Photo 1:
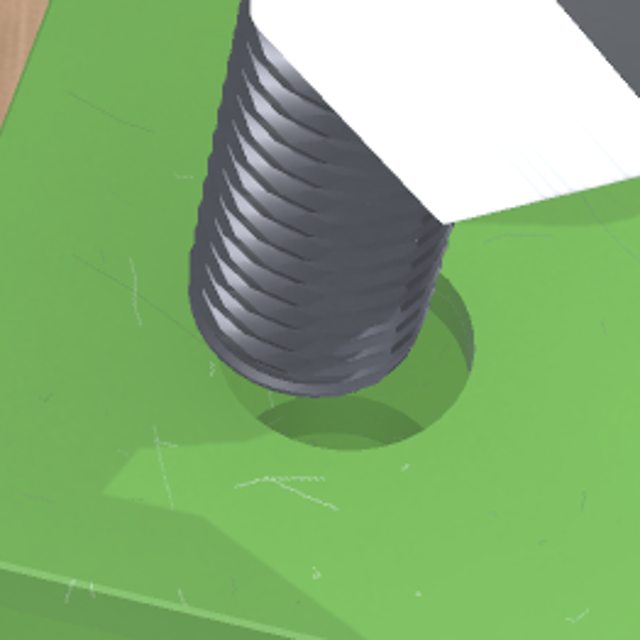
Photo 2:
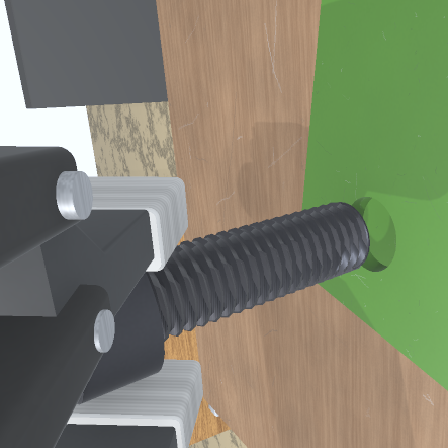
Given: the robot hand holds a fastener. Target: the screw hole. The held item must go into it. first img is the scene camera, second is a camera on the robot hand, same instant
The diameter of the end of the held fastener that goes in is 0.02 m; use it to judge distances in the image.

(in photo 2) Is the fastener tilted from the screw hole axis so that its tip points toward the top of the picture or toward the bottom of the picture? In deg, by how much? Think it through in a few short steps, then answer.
Tip at (345, 235)
50 mm back along its center line: (185, 286)
If it were straight, that would be at (175, 274)
The difference has a component of 14.0 px toward the bottom of the picture
At about 4.4 px/mm, that's 14.0 / 4.4 = 3.2 mm
Its back end leans asin(3.2 / 50) = 4° that way, so its tip points toward the top of the picture
Final answer: up, 4°
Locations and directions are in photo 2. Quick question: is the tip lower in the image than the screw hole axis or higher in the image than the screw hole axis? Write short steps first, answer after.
Tip at (345, 235), screw hole at (369, 234)
Gap along the axis ≈ 5.6 mm
Pushed straight in, it lands at (361, 231)
Its miss has a component of 4.4 px toward the top of the picture
Scale that way ≈ 3.56 px/mm
Offset = 4.4 / 3.56 = 1.2 mm
Final answer: higher
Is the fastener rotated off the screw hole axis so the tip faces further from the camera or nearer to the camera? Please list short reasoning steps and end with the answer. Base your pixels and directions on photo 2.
Tip at (345, 235)
50 mm back along its center line: (185, 286)
If it were straight, that would be at (175, 274)
The difference has a component of 5.8 px nearer to the camera
At about 1.35 px/mm, that's 5.8 / 1.35 = 4.3 mm
Its back end leans asin(4.3 / 50) = 5° that way, so its tip points further from the camera
Final answer: further
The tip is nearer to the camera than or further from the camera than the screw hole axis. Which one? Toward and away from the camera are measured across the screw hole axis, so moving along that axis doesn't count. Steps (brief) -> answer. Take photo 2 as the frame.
Photo 2: tip at (345, 235), screw hole at (369, 234)
Photo 1: tip at (305, 298), screw hole at (345, 340)
Let g be the gap along the axis, d the offset away from photo 2's camera, and s the offset downward in photo 2
s ≈ -1.2 mm
In photo 2 it looks 6.4 mm out along the axis: 0.77 g + 0.63 d = 6.4
In photo 1 it looks -3.5 mm across the axis (right is positive): -0.93 d + 0.37 s = -3.5
Solving: g = 5.6 mm, d = 3.3 mm
Final answer: further
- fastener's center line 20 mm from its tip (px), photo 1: (339, 159)
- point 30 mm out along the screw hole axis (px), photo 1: (360, 119)
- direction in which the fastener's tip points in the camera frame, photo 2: [0.79, -0.26, 0.56]
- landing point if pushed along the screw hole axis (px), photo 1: (303, 338)
